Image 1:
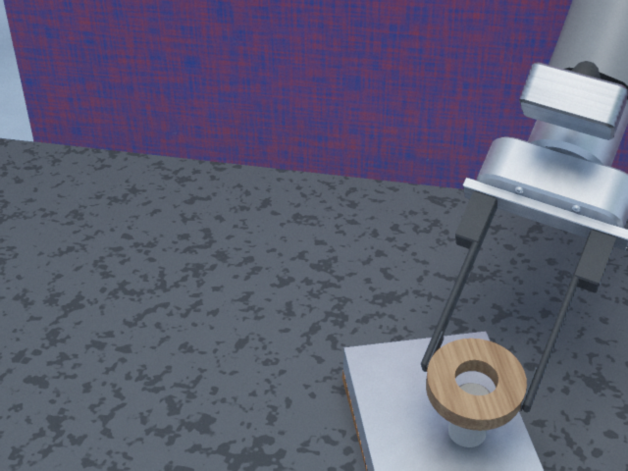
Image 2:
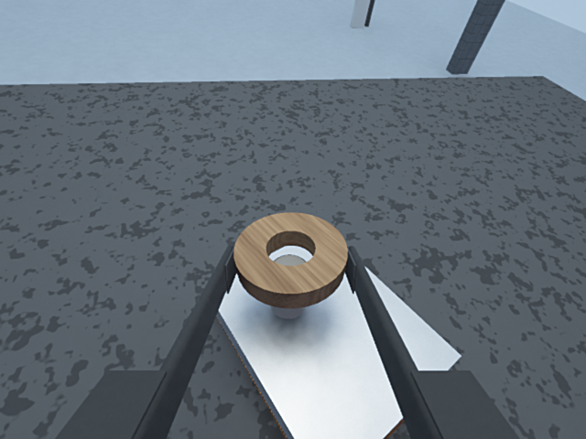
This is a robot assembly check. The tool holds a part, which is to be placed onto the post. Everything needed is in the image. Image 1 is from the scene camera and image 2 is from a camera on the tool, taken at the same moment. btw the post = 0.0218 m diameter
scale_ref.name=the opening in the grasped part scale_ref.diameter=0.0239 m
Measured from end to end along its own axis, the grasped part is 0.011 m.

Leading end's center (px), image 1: [474, 388]
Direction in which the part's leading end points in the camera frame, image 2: [0.00, 0.77, 0.63]
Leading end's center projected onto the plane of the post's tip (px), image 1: [473, 394]
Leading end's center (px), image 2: [290, 262]
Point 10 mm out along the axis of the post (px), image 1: [475, 383]
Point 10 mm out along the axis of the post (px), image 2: [290, 256]
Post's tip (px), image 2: [290, 268]
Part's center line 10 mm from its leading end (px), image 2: [290, 248]
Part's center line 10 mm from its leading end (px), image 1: [476, 378]
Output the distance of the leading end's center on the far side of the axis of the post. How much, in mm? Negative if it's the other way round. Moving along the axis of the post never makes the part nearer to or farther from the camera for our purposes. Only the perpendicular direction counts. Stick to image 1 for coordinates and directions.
0.2
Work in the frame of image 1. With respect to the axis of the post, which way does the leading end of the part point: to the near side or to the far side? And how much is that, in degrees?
Far side, 6°
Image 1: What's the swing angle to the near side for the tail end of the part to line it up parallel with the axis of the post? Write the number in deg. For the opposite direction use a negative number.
-6
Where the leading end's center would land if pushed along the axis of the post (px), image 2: [290, 268]
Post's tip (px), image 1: [473, 395]
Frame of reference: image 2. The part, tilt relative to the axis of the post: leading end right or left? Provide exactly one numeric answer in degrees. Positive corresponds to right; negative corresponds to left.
2
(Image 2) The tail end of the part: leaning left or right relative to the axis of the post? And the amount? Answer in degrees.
Left, 2°
